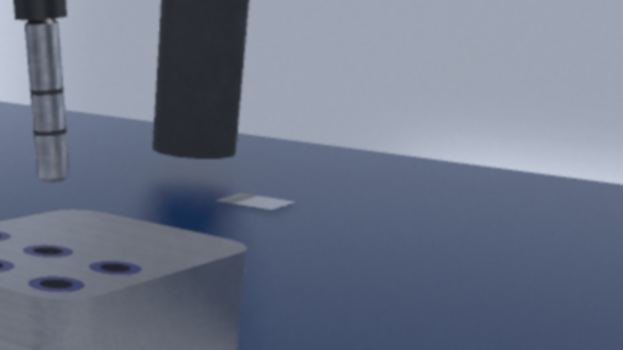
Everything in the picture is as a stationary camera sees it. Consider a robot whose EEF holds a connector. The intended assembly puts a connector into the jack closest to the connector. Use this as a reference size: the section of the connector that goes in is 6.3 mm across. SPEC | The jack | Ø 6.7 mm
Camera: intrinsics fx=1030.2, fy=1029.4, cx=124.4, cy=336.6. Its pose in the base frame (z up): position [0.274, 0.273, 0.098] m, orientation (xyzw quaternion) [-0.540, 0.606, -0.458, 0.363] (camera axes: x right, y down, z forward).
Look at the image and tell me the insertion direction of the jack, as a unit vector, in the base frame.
[0.00, 0.00, -1.00]
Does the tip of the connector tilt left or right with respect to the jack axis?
right
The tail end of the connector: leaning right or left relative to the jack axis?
left
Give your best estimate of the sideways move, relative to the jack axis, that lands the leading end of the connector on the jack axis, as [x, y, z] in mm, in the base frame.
[-2.8, -0.9, 0.0]
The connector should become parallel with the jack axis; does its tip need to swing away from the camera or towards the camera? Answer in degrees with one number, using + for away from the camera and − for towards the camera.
-2
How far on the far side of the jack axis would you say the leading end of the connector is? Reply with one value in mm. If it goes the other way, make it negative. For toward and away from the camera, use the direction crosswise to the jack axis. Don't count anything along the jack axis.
2.7
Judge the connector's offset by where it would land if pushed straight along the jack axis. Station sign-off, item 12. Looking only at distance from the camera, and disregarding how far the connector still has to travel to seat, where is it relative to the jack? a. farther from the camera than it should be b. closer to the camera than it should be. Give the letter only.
a
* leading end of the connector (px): [54, 180]
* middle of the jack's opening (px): [56, 284]
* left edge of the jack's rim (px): [39, 283]
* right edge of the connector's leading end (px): [65, 179]
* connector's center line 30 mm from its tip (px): [41, 17]
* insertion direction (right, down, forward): [-0.05, 0.95, 0.32]
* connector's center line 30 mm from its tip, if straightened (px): [59, 17]
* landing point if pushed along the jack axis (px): [50, 280]
